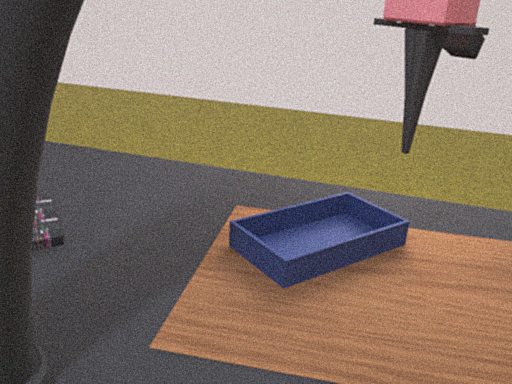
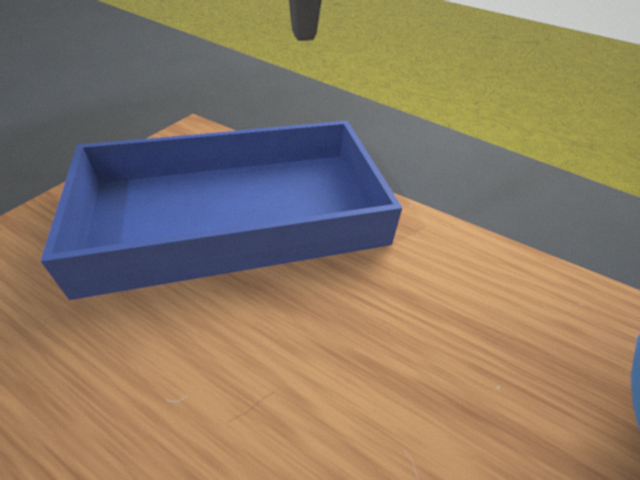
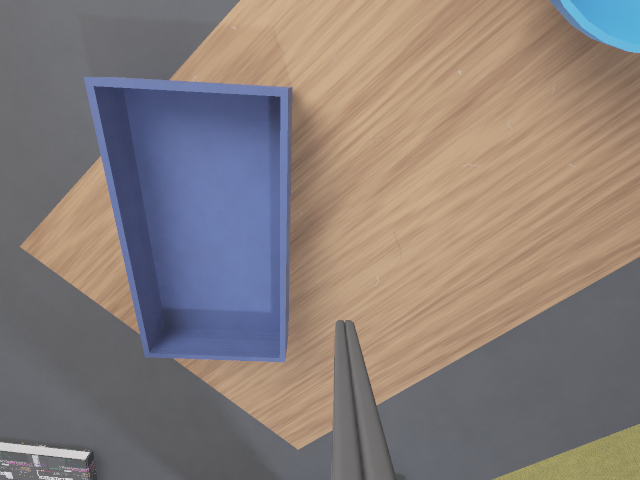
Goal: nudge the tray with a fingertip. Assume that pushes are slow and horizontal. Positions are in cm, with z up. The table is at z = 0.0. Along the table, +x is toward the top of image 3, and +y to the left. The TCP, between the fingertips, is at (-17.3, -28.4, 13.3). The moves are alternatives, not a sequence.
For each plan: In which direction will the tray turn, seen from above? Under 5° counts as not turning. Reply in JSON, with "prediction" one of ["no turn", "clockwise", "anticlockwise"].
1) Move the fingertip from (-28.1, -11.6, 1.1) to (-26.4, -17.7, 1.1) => {"prediction": "anticlockwise"}
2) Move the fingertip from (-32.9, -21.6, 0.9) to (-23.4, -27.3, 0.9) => {"prediction": "anticlockwise"}
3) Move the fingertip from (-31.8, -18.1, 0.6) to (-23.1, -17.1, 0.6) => {"prediction": "clockwise"}
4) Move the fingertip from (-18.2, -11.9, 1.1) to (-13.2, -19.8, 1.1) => {"prediction": "clockwise"}
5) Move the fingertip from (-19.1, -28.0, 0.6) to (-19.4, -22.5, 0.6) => {"prediction": "no turn"}
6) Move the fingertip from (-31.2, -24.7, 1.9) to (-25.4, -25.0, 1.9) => {"prediction": "anticlockwise"}
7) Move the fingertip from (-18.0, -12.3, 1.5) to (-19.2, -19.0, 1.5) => {"prediction": "no turn"}
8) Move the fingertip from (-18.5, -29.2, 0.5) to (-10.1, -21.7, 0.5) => {"prediction": "anticlockwise"}
